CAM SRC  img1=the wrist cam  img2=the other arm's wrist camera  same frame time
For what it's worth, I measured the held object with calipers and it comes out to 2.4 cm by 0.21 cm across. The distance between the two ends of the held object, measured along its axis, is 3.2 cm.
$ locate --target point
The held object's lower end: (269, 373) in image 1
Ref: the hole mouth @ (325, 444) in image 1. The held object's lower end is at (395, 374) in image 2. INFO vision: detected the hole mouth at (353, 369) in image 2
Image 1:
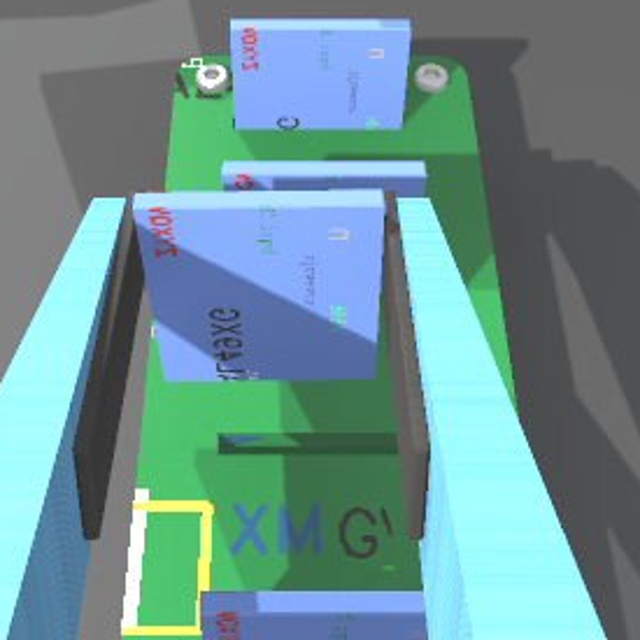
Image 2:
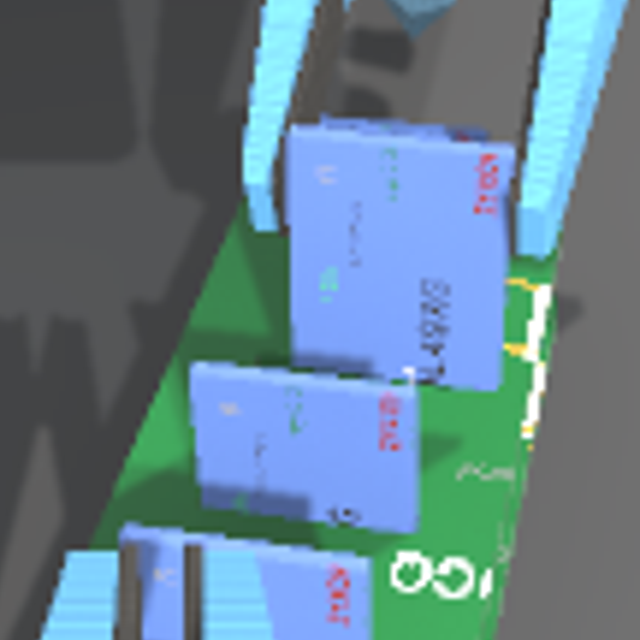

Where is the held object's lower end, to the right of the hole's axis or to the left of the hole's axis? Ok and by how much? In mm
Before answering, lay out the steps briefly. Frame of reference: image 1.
Leading end at (269, 373), hole at (325, 444)
Gap along the axis ≈ 5.1 mm
Pushed straight in, it lands at (270, 396)
Its miss has a component of 55.3 px left
Scale that way ≈ 8.6 px/mm
Offset = 55.3 / 8.6 = 6.4 mm
=> 6.4 mm left

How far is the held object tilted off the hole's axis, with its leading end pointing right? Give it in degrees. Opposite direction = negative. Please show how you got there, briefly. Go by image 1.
Leading end at (269, 373)
30 mm back along its center line: (259, 211)
If it were straight, that would be at (265, 209)
The difference has a component of 6.2 px left
At about 10.33 px/mm, that's 6.2 / 10.33 = 0.6 mm
Its top leans asin(0.6 / 30) = 1° that way, so its leading end points right
=> 1

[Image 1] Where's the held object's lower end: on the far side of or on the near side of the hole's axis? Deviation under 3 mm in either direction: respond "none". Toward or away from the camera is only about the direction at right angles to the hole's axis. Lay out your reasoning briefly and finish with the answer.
Image 1: leading end at (269, 373), hole at (325, 444)
Image 2: leading end at (395, 374), hole at (353, 369)
Let g be the gap along the axis, d the offset away from image 1's camera, and s the offset to the right in image 1
s ≈ -6.4 mm
In image 1 it looks 7.4 mm out along the axis: 0.47 g + 0.88 d + 0.04 s = 7.4
In image 2 it looks -0.7 mm out along the axis: 0.77 g - 0.62 d + 0.15 s = -0.7
Solving: g = 5.1 mm, d = 6.0 mm
=> far side

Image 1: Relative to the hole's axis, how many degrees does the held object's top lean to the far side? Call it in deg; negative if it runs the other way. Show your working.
Leading end at (269, 373)
30 mm back along its center line: (259, 211)
If it were straight, that would be at (265, 209)
The difference has a component of 1.8 px to the near side
At about 8.13 px/mm, that's 1.8 / 8.13 = 0.2 mm
Its top leans asin(0.2 / 30) = 0° that way
=> 0
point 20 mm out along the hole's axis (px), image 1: (329, 349)
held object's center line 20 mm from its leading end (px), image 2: (397, 233)
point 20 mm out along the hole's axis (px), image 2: (349, 235)
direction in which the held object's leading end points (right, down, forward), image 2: [0.05, 0.77, 0.63]
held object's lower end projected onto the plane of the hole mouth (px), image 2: (396, 408)
